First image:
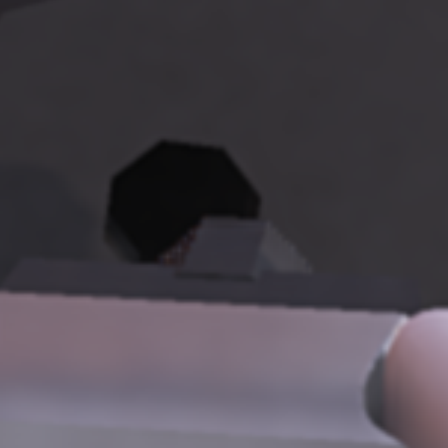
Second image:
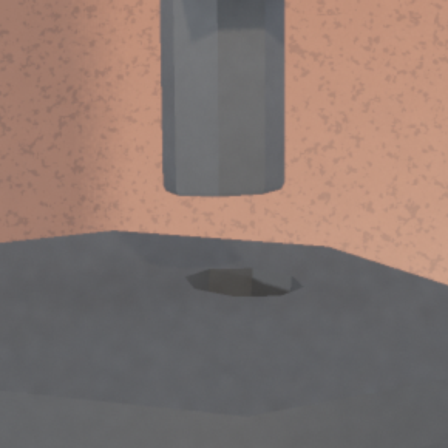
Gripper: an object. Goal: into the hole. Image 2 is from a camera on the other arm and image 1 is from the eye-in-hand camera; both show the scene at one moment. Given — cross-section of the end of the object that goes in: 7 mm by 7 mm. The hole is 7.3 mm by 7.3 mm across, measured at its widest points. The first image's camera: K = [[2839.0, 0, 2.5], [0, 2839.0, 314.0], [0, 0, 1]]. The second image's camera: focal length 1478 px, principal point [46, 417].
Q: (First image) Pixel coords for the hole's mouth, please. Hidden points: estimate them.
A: [182, 218]
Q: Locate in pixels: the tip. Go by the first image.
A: [233, 292]
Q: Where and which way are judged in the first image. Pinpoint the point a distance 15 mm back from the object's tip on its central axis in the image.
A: [212, 356]
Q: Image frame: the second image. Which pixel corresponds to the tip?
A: [223, 190]
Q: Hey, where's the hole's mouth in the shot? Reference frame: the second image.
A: [243, 282]
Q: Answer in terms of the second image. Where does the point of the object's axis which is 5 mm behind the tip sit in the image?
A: [222, 108]
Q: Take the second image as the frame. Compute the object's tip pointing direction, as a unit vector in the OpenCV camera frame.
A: [0.04, 0.97, 0.26]
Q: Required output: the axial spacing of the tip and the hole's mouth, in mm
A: 6.6
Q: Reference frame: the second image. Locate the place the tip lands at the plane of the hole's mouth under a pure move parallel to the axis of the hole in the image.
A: [217, 292]
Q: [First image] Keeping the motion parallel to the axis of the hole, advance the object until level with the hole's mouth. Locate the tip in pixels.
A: [228, 273]
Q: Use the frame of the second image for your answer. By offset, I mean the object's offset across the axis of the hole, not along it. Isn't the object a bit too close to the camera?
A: Yes
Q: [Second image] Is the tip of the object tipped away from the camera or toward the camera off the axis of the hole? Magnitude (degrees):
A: 4.4° toward
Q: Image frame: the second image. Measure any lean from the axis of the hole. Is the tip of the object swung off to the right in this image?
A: Yes.
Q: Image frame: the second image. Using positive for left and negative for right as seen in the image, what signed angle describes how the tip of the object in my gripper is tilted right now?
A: -3.6°
